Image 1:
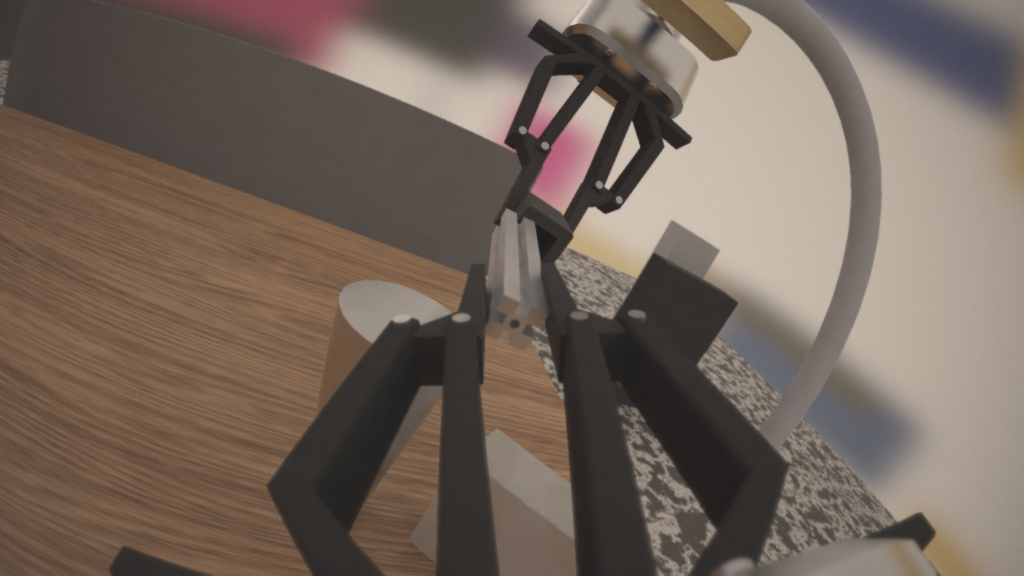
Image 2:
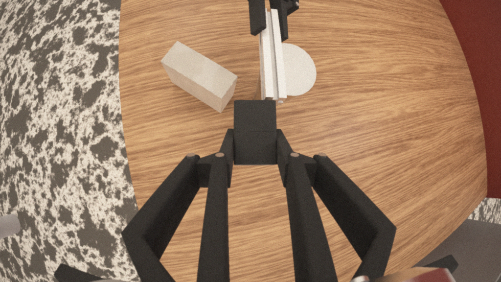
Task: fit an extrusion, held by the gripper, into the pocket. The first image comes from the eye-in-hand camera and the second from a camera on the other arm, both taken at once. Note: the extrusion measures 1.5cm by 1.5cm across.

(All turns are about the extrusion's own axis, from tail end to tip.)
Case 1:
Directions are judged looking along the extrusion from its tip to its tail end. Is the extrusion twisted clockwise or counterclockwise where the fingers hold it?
counterclockwise
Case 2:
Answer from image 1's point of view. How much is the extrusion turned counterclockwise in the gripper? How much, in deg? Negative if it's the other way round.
-27
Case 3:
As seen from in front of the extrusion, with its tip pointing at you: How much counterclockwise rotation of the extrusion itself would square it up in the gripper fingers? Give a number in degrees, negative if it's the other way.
-27
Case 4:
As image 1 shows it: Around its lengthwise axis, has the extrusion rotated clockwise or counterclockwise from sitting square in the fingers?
clockwise
